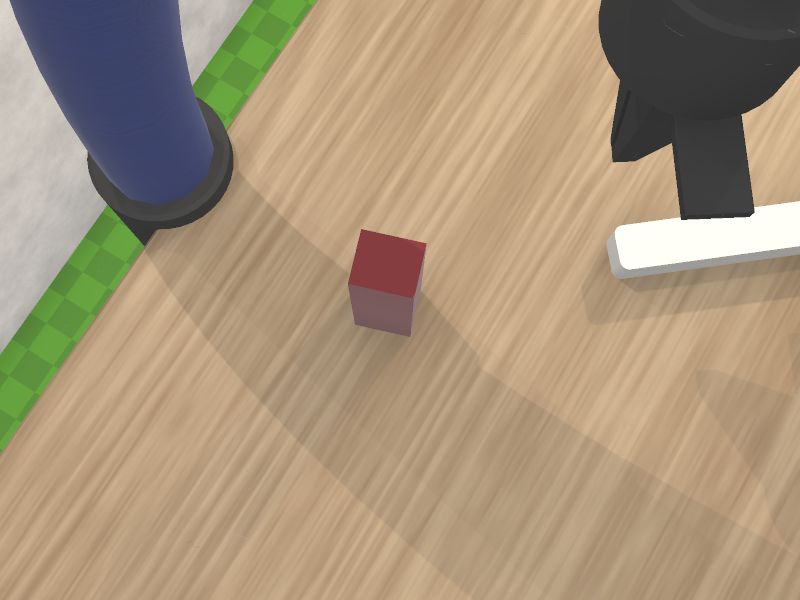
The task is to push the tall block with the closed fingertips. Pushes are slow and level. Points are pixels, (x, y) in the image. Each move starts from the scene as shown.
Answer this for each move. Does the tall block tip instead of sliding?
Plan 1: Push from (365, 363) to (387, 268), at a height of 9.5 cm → Yes.
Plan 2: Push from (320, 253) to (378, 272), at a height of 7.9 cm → Yes.
